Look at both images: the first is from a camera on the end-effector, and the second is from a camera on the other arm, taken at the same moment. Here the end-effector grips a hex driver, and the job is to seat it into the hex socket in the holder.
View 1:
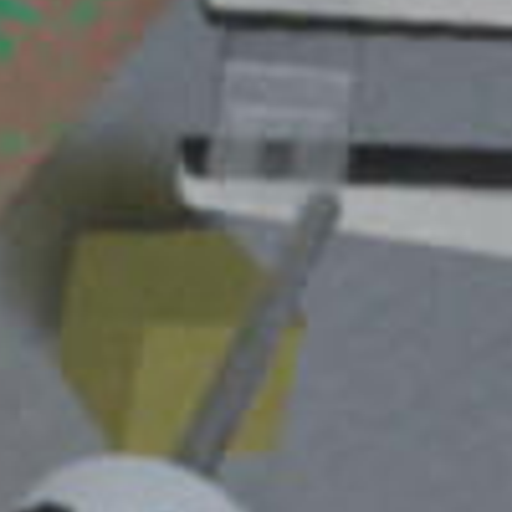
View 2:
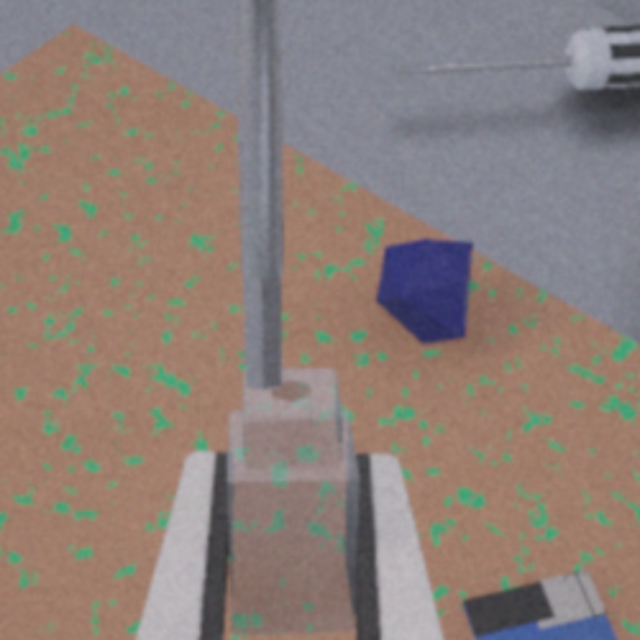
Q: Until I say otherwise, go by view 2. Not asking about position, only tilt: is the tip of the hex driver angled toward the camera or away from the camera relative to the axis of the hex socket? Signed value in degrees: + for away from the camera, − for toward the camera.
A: -9
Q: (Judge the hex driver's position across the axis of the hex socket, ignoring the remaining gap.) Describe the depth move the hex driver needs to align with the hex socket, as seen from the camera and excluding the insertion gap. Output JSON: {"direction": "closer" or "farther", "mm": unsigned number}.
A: {"direction": "farther", "mm": 4.6}
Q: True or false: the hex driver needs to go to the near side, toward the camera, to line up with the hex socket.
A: False
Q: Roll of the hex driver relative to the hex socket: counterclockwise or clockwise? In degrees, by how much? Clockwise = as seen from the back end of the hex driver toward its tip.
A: Unclear from this view: probably between 25° clockwise and 4° counterclockwise. A closer look or another angle would help.
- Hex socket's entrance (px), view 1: (276, 159)
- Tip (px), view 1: (322, 206)
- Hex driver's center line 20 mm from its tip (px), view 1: (272, 308)
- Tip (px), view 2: (264, 384)
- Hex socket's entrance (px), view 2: (291, 390)
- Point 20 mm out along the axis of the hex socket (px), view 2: (291, 183)
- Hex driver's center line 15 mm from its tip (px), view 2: (261, 215)
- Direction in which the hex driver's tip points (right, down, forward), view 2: [0.00, 0.95, 0.31]
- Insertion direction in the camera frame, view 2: [-0.01, 0.89, 0.45]
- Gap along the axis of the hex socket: 3.1 mm
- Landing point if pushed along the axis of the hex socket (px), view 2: (264, 415)
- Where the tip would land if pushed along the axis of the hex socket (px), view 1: (324, 191)
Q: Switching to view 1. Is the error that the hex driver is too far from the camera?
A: Yes
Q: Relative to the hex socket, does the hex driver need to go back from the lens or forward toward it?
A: Forward toward the lens, 2.5 mm.
